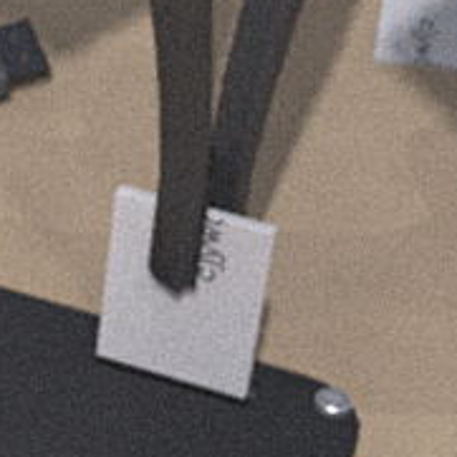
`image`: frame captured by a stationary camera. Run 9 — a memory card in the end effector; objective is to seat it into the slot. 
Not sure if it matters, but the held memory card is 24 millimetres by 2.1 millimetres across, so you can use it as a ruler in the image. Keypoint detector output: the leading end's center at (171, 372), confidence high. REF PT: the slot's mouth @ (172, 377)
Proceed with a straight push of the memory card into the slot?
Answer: Yes. It's lined up and straight, so slide it straight in.
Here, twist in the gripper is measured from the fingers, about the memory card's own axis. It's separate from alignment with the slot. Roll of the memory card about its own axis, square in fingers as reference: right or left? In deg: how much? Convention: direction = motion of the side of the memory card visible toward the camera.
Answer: Right, 27 degrees
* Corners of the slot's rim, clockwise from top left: (100, 349), (251, 394), (246, 406), (94, 360)
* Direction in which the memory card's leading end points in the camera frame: [-0.01, 0.79, 0.61]
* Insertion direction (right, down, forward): [-0.01, 0.79, 0.61]
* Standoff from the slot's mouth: 0.8 mm
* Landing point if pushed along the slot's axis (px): (171, 376)
